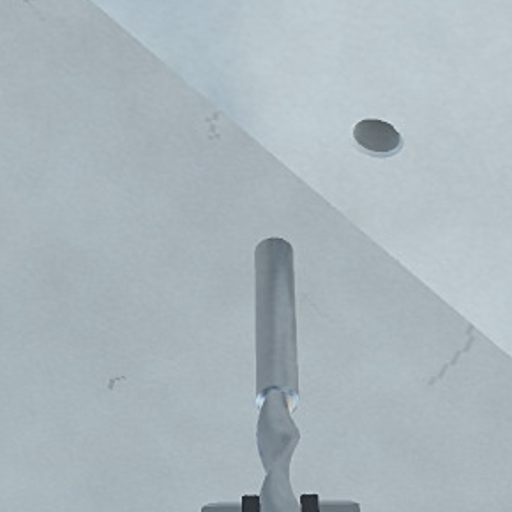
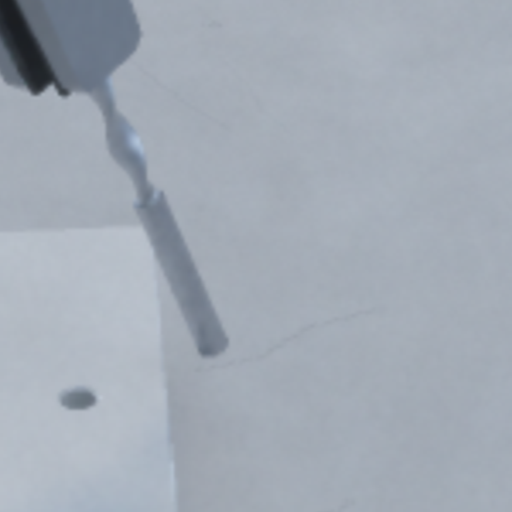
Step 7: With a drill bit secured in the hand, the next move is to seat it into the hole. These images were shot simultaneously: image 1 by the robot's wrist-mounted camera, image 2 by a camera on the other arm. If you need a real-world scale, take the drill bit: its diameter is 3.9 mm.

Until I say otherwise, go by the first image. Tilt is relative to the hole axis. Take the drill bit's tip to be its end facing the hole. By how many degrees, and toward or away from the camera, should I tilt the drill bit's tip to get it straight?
16.4 degrees, toward the camera.

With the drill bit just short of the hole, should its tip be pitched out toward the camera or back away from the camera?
Out toward the camera

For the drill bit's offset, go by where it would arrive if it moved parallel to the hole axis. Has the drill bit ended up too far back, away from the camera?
Yes

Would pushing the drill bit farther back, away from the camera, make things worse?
Yes
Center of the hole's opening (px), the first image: (375, 138)
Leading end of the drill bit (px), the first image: (274, 250)
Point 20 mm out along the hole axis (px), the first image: (327, 302)
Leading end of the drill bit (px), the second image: (215, 349)
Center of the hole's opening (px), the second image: (78, 397)
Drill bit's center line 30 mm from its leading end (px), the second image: (124, 146)
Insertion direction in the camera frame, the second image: [0.02, 0.79, 0.62]
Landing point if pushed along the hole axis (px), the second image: (215, 373)
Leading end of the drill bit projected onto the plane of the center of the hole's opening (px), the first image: (282, 224)

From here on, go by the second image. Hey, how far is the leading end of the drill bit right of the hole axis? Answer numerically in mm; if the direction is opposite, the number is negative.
17.1

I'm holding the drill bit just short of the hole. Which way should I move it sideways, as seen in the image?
Left.
